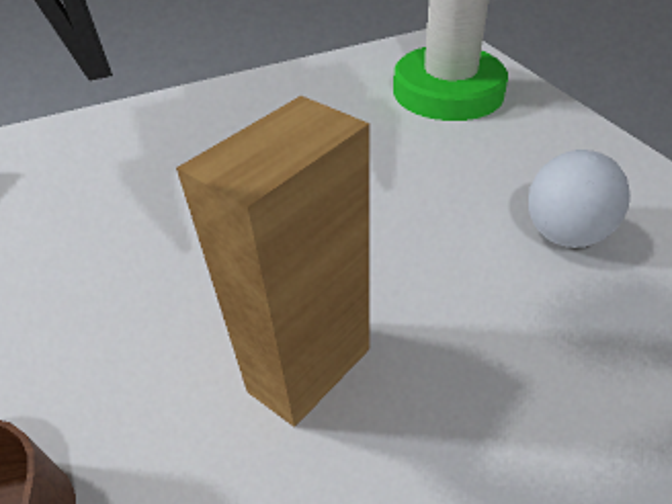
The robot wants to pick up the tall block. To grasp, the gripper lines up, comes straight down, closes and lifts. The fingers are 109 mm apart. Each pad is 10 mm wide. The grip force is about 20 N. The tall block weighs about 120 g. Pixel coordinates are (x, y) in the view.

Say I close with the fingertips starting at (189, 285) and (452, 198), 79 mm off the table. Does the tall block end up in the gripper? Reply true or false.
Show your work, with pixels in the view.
Way in: clear.
The fingers overlap it by 44 mm from their tips.
Width at the pads: 61 mm
Once gripped, the pads press on it head-on.
Weight: about 120 g
Center of mass: (297, 281), 2 mm horizontally from the middle of where it's gripped
The pads can hold that.
Answer: true
